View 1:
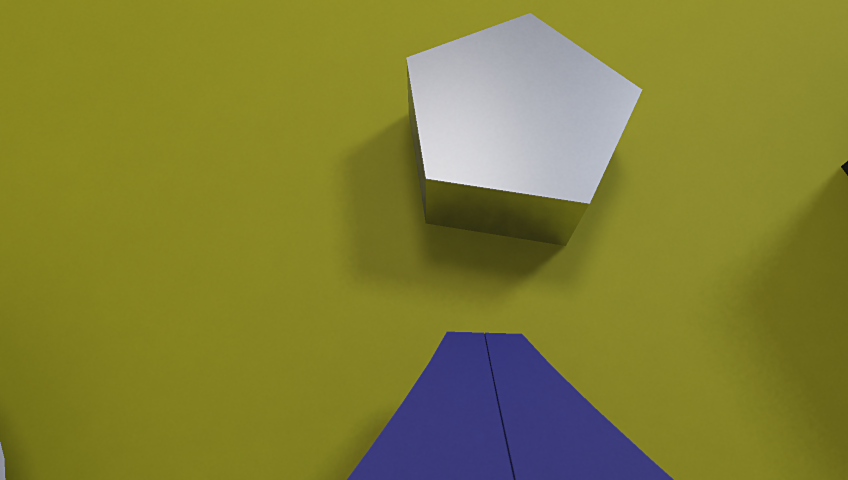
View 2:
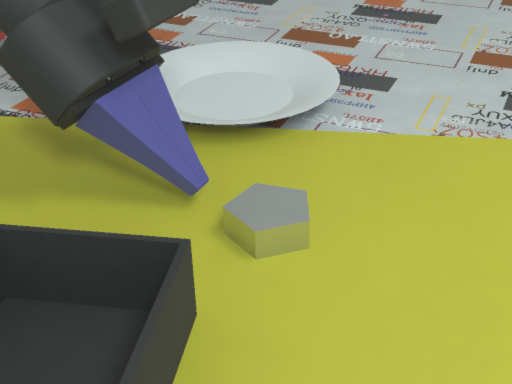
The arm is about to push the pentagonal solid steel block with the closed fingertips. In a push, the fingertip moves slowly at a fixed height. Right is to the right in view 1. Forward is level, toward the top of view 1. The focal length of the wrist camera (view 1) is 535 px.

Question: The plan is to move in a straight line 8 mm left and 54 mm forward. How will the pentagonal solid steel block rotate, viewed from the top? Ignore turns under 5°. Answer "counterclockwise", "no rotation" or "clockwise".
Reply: clockwise
